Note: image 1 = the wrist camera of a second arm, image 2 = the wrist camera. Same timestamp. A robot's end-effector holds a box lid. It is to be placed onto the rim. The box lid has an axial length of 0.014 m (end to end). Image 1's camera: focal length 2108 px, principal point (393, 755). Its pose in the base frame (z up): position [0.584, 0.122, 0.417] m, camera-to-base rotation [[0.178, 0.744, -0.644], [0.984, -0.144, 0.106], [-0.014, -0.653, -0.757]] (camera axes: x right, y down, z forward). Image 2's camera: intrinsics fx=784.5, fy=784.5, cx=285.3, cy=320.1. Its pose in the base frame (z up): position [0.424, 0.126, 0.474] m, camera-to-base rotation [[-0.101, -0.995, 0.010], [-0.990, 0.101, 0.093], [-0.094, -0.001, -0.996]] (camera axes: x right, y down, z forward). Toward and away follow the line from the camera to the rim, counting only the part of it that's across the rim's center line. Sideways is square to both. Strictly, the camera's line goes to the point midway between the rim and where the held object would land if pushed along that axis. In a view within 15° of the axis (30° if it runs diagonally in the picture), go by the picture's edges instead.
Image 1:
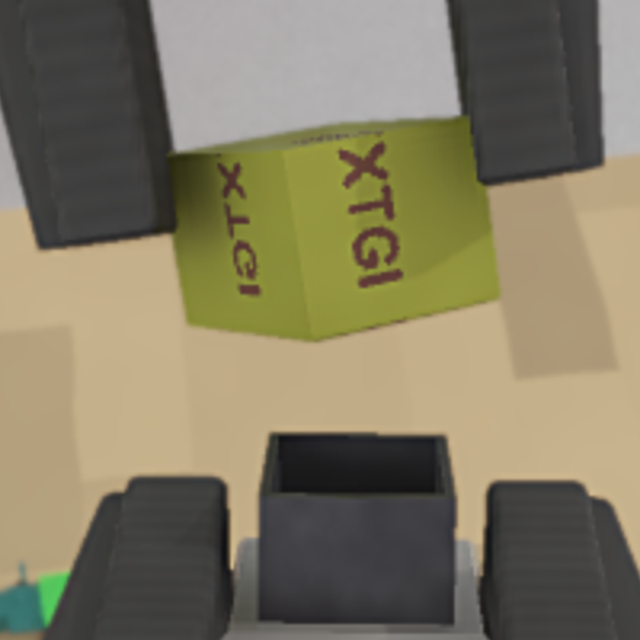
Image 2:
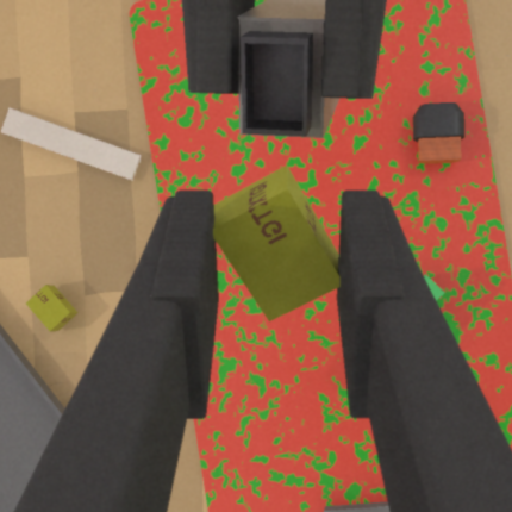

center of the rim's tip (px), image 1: (357, 463)
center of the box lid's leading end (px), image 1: (339, 314)
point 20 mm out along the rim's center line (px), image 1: (360, 171)
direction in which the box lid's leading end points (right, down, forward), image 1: [0.14, 0.93, 0.33]
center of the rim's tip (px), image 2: (274, 87)
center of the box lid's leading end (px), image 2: (277, 229)
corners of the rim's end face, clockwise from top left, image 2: (240, 36), (308, 38), (306, 136), (242, 134)
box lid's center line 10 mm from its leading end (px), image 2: (278, 249)
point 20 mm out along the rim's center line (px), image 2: (256, 109)
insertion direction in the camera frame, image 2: [0.15, -0.46, 0.88]
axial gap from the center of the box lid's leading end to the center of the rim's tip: 5.5 mm
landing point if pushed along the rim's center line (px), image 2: (281, 220)
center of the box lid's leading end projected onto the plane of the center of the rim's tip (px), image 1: (338, 381)

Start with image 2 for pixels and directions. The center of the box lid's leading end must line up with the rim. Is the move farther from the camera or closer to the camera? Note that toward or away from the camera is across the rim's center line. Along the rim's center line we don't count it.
closer

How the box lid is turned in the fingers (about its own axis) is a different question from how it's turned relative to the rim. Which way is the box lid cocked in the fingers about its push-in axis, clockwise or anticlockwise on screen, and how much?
anticlockwise, 30°

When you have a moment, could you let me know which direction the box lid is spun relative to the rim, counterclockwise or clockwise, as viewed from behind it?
Counterclockwise

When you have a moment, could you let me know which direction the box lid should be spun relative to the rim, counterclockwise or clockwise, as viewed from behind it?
Clockwise

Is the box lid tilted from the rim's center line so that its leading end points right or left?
left

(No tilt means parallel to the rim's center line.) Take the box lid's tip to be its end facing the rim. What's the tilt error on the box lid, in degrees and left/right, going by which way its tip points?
9° left
